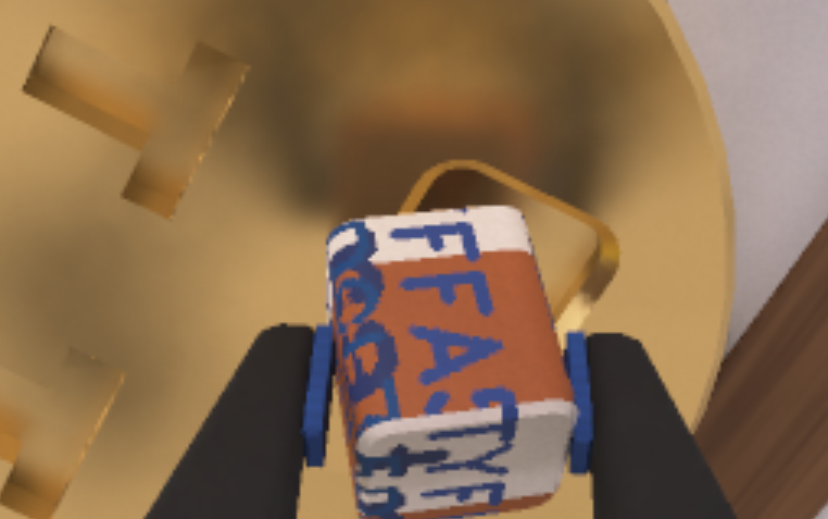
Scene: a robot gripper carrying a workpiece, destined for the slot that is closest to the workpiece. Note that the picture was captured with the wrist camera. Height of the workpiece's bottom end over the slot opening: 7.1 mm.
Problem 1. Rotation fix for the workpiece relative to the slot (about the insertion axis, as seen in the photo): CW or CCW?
CW
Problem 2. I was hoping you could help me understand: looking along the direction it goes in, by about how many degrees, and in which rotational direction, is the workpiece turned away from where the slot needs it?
28° counterclockwise
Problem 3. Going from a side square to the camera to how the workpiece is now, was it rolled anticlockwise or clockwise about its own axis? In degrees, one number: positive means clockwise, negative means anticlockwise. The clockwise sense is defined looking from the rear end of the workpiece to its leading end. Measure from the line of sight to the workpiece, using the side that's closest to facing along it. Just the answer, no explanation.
+10
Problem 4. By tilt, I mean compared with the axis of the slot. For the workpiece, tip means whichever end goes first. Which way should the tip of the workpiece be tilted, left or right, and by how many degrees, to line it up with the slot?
Right, 9 degrees
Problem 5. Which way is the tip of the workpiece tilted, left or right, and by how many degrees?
Left, 9 degrees
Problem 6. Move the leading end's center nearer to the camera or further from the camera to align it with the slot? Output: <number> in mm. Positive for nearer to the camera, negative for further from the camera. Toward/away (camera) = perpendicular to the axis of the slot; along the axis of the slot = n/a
-6
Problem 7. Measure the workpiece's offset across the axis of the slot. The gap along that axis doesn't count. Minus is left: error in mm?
-7 mm
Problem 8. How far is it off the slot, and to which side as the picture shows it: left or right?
7 mm to the left
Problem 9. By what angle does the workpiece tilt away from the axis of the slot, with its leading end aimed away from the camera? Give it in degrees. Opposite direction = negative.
-23
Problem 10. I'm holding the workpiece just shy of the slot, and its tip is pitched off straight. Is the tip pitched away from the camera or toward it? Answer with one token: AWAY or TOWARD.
TOWARD
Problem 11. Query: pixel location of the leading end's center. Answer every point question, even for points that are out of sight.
(422, 268)
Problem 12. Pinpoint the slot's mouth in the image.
(485, 280)
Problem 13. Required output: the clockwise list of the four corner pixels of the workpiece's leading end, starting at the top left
(333, 221), (517, 202), (501, 310), (334, 329)
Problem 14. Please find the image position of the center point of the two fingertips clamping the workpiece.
(450, 345)
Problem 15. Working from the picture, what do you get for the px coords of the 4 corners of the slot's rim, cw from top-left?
(448, 163), (616, 246), (519, 385), (356, 311)
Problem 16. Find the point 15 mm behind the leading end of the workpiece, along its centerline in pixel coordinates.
(447, 390)
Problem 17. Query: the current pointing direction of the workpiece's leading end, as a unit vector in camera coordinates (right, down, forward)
[-0.18, -0.68, 0.71]
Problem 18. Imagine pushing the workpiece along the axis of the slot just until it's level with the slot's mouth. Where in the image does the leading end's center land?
(422, 235)
